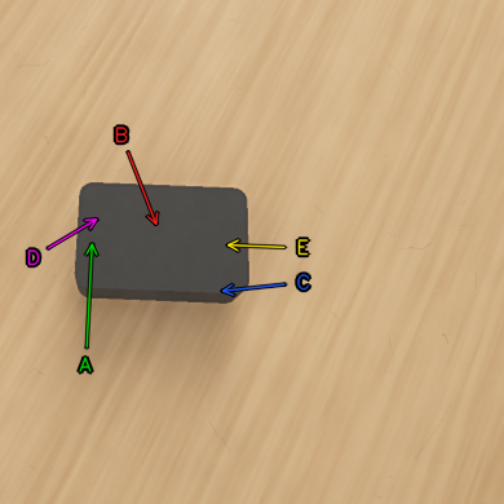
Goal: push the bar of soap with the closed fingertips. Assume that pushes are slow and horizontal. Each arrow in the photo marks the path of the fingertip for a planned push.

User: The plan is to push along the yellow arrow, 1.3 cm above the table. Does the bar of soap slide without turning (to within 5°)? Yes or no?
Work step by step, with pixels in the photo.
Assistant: The push goes from (284, 247) to (228, 245).
In the photo, it goes mostly left.
The center of mass is at (160, 243).
The push's line passes through the center of mass.
Pushing left, through the center of mass, slides it with almost no turn.
Answer: Yes
